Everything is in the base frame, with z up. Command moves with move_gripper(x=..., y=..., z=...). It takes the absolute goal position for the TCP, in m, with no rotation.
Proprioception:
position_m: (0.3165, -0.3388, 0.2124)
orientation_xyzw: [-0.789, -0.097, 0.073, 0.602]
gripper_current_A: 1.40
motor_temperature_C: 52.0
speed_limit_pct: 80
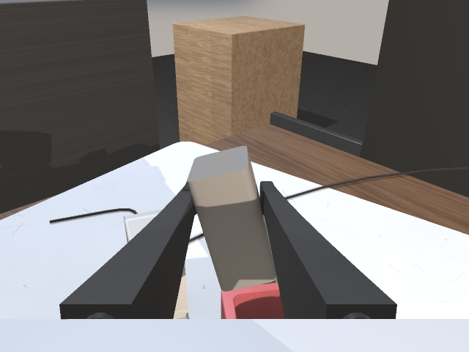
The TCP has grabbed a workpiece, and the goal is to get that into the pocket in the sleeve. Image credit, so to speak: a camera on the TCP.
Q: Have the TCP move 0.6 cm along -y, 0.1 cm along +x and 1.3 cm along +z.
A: move_gripper(x=0.3175, y=-0.3448, z=0.2254)
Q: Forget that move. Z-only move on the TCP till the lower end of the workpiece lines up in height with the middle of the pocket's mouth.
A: move_gripper(x=0.3165, y=-0.3388, z=0.1897)
